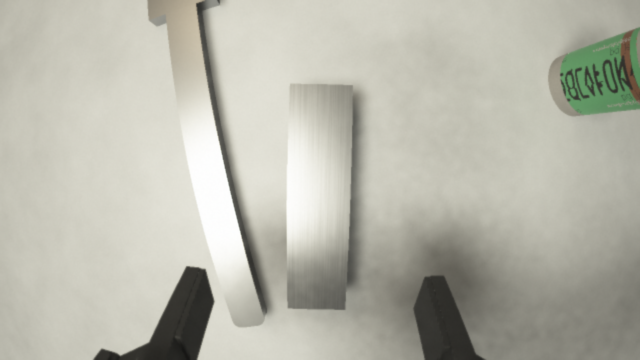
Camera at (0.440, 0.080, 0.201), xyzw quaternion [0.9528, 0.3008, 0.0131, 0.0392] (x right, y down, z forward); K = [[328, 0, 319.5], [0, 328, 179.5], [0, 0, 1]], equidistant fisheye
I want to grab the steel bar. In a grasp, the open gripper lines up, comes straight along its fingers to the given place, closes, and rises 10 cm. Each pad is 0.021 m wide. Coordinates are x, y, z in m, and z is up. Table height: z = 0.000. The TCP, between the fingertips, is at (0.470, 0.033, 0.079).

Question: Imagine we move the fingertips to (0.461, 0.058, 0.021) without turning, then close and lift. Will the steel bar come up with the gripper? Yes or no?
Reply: Yes
